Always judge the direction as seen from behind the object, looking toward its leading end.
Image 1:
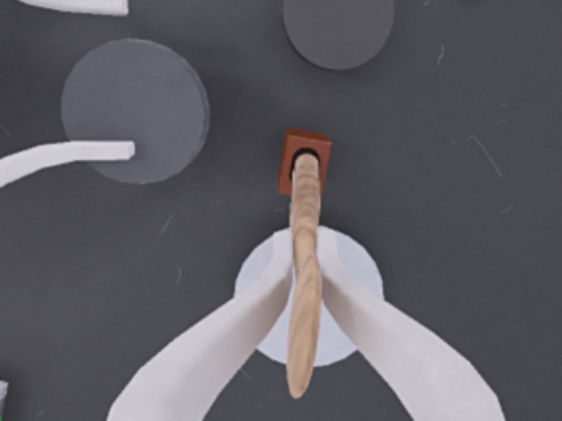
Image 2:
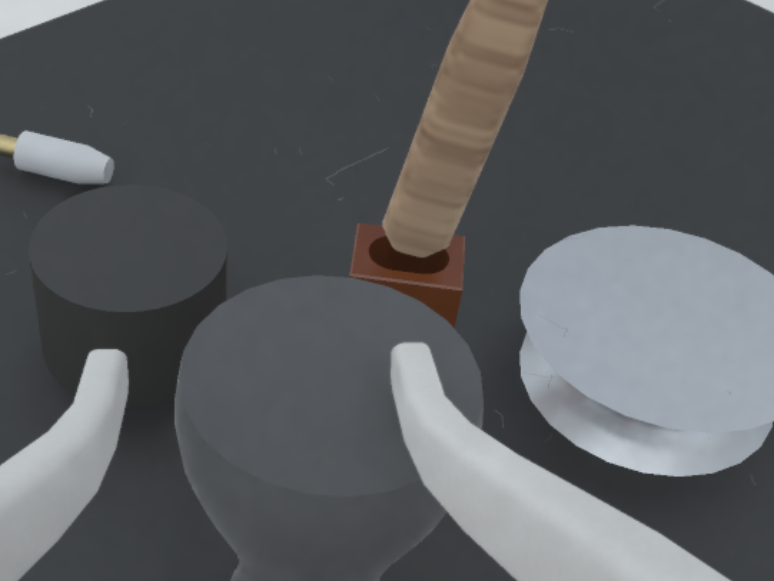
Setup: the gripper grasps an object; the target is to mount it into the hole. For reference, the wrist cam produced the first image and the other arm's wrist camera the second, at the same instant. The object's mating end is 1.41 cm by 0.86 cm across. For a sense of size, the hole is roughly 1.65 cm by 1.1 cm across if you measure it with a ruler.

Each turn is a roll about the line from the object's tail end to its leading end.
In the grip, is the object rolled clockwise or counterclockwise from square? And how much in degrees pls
clockwise, 12°
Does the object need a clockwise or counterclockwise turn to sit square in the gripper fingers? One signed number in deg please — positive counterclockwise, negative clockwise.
12
